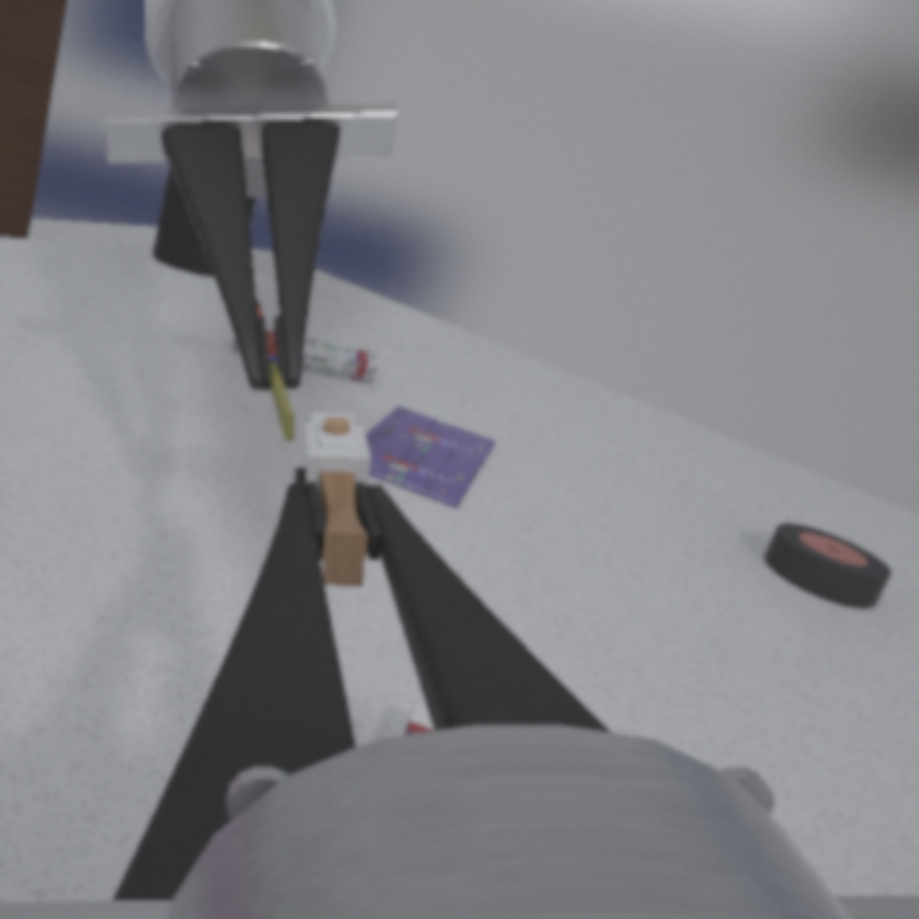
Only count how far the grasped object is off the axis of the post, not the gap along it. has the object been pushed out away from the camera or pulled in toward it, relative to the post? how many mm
pushed out away from the camera, 5.5 mm
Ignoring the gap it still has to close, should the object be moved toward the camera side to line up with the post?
Yes
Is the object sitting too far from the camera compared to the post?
Yes
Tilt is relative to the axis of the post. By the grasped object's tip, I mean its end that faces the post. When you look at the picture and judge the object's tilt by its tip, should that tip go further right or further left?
The tip should go further left.
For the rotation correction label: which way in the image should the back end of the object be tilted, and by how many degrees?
Right, 6°
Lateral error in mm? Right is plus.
7.2 mm
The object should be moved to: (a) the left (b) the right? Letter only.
a
